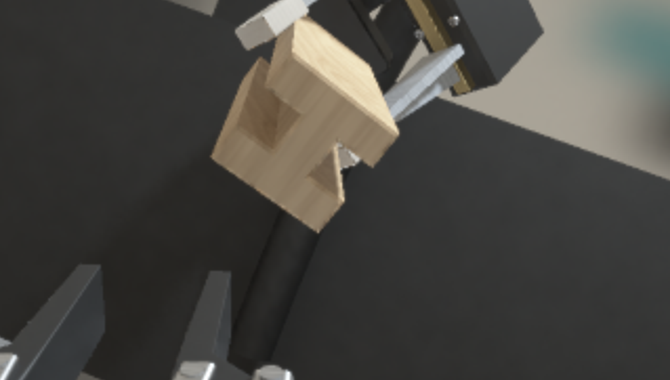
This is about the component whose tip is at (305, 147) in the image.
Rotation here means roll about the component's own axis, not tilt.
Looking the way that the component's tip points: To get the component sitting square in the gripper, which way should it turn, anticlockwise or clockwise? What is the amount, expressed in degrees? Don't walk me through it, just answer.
21 degrees anticlockwise
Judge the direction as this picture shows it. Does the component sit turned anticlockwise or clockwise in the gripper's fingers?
Anticlockwise
